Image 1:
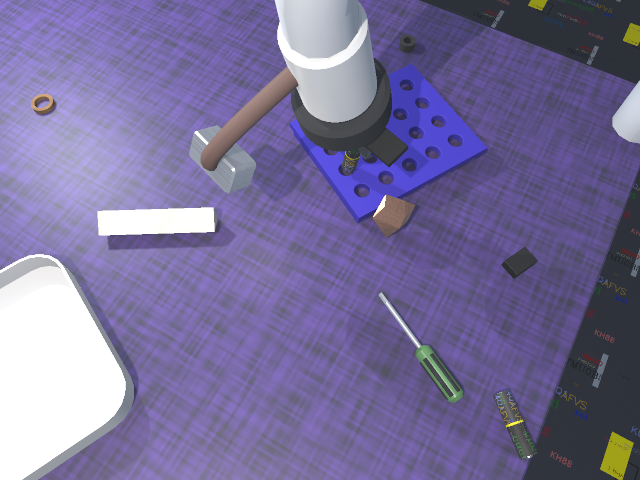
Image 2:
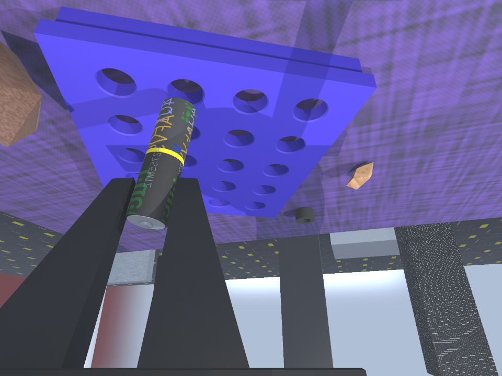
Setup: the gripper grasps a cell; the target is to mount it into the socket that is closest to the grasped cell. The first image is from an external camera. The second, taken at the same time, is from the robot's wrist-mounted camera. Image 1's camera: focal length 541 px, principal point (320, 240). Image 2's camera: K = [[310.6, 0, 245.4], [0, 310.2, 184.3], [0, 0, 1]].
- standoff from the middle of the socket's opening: 7.3 mm
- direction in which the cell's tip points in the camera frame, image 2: [0.14, -0.89, 0.45]
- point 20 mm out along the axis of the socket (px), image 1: (347, 157)
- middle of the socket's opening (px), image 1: (346, 169)
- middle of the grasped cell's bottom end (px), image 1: (349, 165)
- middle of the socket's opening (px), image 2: (185, 93)
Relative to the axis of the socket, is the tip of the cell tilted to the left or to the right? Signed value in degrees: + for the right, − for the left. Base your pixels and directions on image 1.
-6
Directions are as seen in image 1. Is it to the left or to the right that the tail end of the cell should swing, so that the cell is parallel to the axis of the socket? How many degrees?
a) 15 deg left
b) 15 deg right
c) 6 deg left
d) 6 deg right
c
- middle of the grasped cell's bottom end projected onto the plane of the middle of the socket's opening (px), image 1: (348, 169)
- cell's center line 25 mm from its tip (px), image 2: (164, 160)
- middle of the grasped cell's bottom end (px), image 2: (179, 108)
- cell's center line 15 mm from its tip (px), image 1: (351, 157)
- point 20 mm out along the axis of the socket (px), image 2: (181, 132)
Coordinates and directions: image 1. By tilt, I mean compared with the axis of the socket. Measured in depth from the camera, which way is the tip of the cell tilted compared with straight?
Away from the camera
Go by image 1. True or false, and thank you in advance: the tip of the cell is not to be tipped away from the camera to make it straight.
True
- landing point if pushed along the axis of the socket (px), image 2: (181, 95)
